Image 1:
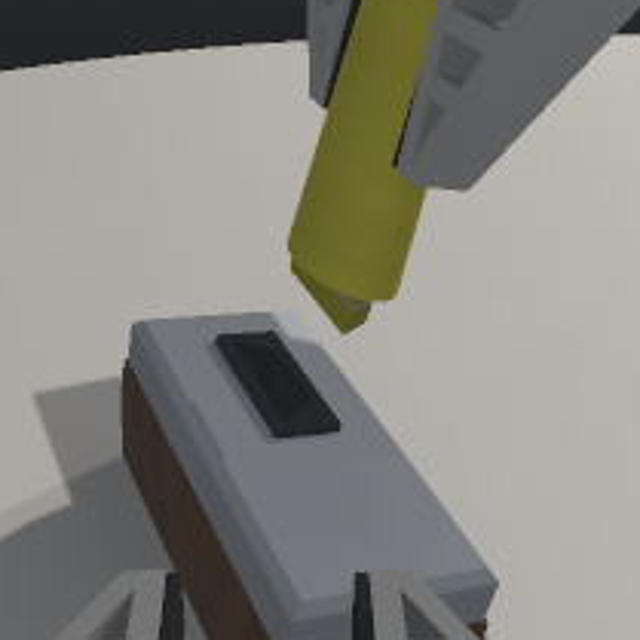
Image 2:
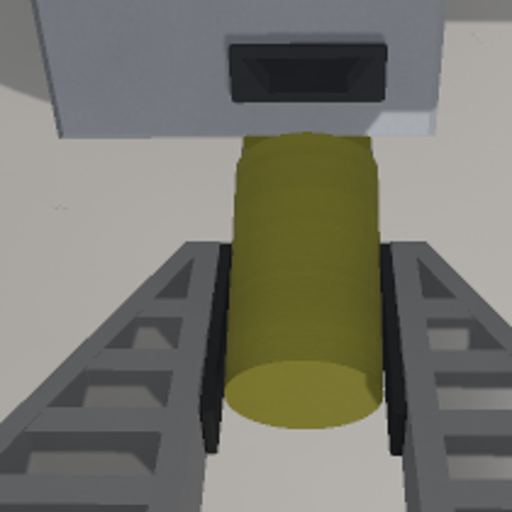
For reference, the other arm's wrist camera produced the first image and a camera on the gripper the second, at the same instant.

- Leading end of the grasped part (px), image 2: (307, 148)
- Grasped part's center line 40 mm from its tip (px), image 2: (304, 334)
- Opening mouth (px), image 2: (307, 75)
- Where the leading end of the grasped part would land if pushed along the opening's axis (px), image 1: (315, 373)
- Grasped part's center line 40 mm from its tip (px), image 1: (405, 49)
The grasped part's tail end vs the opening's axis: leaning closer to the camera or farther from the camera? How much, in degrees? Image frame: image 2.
Farther, 4°
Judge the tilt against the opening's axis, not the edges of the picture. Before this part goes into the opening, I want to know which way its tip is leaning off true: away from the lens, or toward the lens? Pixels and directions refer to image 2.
Toward the lens
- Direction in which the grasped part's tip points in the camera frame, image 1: [-0.22, 0.77, 0.61]
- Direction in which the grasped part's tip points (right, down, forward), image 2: [0.03, -0.63, 0.78]
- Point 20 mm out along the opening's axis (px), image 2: (306, 135)
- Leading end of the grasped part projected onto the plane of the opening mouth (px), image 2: (307, 110)
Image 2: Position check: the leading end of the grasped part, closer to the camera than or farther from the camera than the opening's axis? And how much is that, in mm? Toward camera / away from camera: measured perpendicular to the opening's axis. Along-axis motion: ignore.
Farther, 7 mm
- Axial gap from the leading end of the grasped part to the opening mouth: 13 mm
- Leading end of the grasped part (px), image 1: (331, 302)
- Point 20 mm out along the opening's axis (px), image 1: (298, 261)
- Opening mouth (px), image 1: (276, 376)
